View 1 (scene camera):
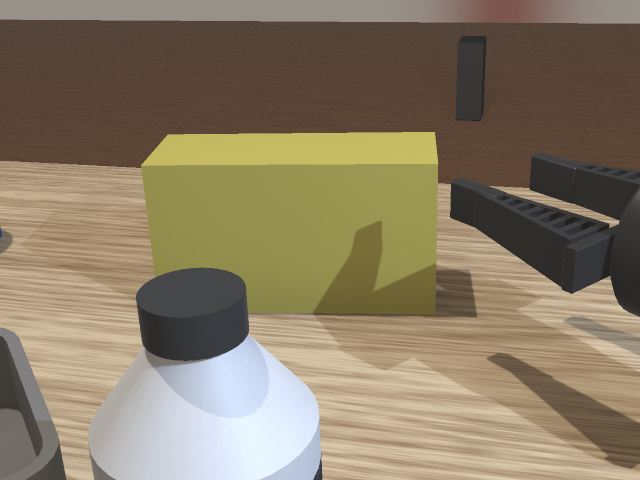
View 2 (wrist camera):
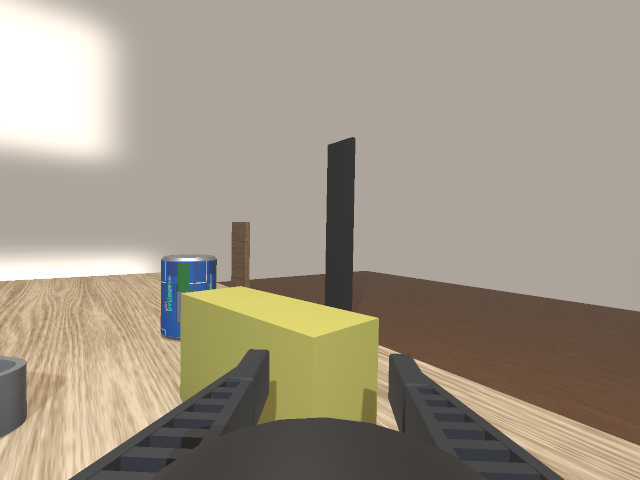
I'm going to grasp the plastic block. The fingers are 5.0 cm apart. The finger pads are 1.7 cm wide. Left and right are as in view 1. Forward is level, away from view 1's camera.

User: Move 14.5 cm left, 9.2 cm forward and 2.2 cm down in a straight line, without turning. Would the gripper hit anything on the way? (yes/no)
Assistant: yes
